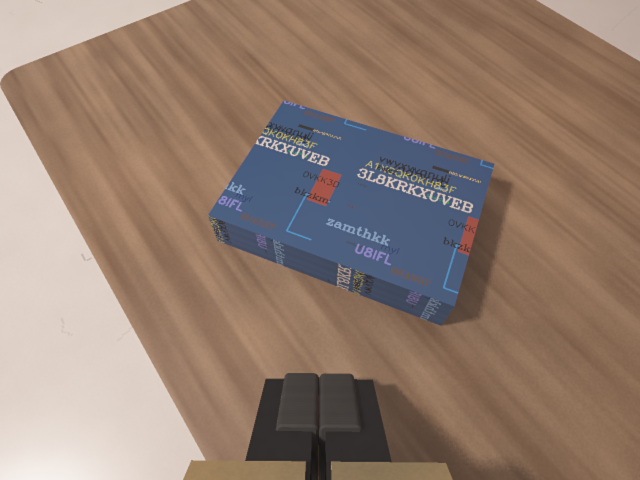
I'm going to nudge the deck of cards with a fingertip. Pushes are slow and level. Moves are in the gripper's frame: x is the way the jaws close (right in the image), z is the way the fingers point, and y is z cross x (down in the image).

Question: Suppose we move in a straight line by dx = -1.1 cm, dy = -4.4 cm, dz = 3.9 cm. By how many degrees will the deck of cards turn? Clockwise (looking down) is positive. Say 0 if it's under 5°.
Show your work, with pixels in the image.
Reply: The push goes from [319, 397] to [290, 229].
In the image, it goes mostly up.
The center of mass is at [354, 202].
The push's line passes left of the center of mass.
Pushing up, left of the center of mass, turns it clockwise.
Answer: 14
